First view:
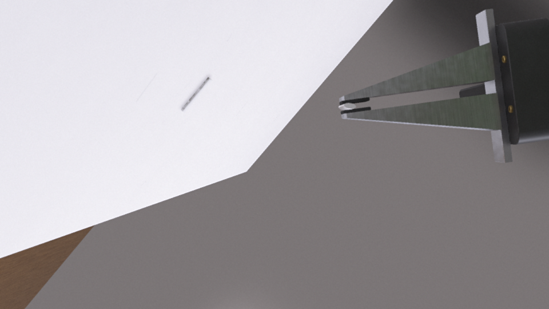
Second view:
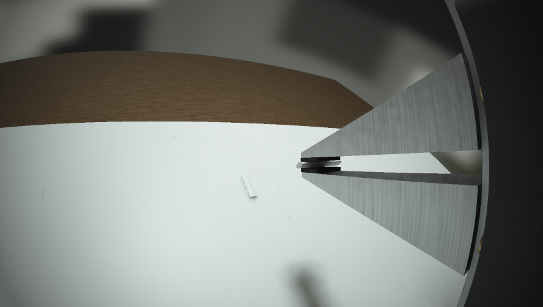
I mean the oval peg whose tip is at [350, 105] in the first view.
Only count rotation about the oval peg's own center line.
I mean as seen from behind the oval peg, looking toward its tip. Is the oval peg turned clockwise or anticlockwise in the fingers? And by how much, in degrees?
anticlockwise, 16 deg
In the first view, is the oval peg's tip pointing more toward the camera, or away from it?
toward
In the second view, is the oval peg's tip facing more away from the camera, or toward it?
away
